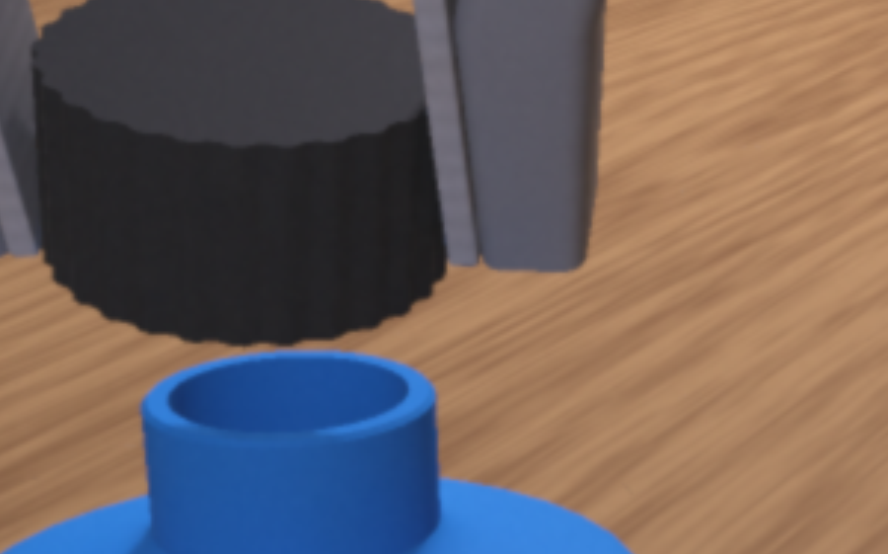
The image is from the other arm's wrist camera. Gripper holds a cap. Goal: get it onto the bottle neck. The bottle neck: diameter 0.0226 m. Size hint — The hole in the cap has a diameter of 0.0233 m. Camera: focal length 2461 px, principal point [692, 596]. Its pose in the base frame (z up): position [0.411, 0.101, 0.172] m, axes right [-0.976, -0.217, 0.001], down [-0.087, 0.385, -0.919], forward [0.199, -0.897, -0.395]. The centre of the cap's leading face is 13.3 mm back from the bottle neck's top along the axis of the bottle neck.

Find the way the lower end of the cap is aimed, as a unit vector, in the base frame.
[0.14, -0.18, -0.97]
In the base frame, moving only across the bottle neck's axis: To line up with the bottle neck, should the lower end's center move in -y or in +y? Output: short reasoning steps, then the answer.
Move right ≈ 2.2 mm, along [-0.92, -0.38, 0.00]
Move away from the camera ≈ 6.4 mm, along [0.38, -0.92, 0.00]
y: 2.2 × -0.38 + 6.4 × -0.92 = -6.7 mm
Final answer: -y
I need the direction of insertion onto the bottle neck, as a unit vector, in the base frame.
[0.00, 0.00, -1.00]
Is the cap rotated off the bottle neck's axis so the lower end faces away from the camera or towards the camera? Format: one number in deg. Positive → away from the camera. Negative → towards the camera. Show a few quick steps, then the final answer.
If it were straight, the cap would be seen about 75° from end-on
It's seen about 62° from end-on
Its tail end leans 75 - 62 = 13° towards the camera, so its lower end points away from the camera
Final answer: 13
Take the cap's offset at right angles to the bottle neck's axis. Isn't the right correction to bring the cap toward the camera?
No
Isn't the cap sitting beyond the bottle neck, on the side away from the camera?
No
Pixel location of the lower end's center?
[248, 247]
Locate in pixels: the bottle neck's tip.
[288, 393]
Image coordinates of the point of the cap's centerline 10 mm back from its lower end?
[247, 120]
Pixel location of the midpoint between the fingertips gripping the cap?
[257, 215]
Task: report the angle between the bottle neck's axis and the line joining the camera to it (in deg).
72°
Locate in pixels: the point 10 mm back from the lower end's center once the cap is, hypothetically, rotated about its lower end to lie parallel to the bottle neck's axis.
[238, 110]
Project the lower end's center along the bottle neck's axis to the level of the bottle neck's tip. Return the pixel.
[260, 421]
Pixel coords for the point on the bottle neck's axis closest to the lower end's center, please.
[277, 224]
